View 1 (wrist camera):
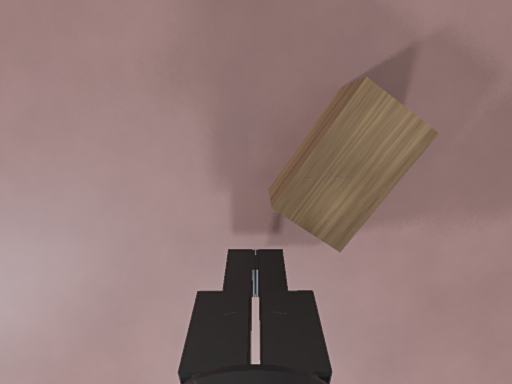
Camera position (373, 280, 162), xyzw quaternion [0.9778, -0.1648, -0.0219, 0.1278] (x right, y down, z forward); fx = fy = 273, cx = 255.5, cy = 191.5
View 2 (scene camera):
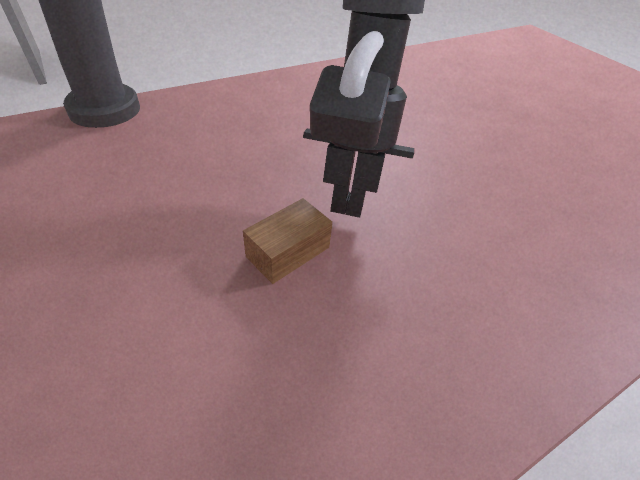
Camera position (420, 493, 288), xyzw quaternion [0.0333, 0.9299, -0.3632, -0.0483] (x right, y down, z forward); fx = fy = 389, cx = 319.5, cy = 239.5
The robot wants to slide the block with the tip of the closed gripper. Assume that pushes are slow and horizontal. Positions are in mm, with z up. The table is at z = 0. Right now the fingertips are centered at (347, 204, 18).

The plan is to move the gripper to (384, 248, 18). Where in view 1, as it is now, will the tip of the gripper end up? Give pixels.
(294, 171)

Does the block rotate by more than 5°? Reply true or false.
true
